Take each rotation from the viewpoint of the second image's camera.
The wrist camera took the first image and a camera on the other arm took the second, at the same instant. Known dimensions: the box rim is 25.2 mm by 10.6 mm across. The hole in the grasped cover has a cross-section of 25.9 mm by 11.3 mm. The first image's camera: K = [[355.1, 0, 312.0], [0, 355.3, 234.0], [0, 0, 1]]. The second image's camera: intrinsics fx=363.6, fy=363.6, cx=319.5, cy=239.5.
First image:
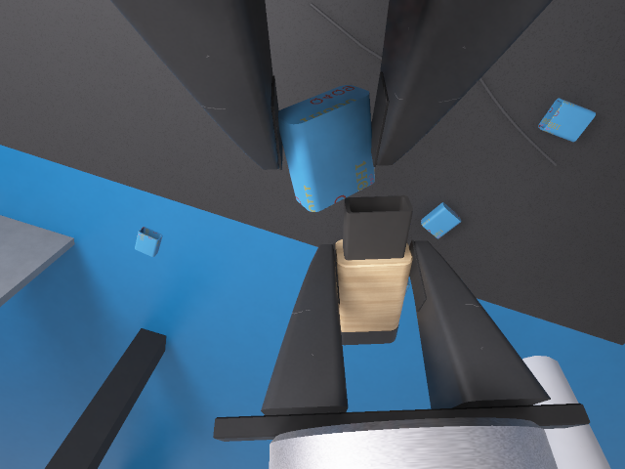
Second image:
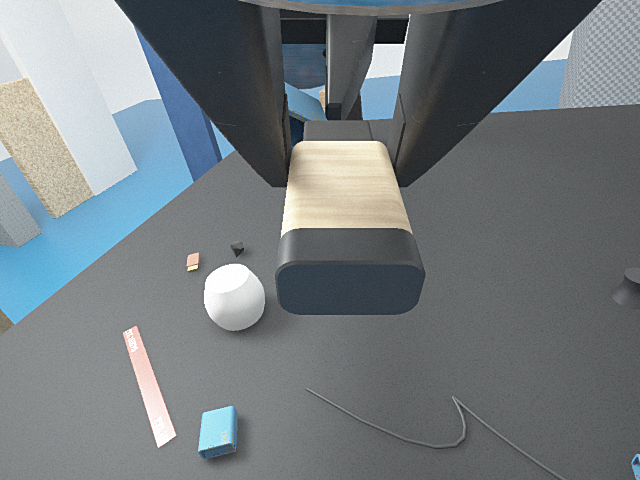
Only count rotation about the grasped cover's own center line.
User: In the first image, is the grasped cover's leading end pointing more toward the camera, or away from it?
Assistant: away
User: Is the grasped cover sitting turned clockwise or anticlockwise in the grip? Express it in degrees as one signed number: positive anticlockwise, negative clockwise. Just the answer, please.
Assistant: -30
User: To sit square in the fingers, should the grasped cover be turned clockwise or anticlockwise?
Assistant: anticlockwise
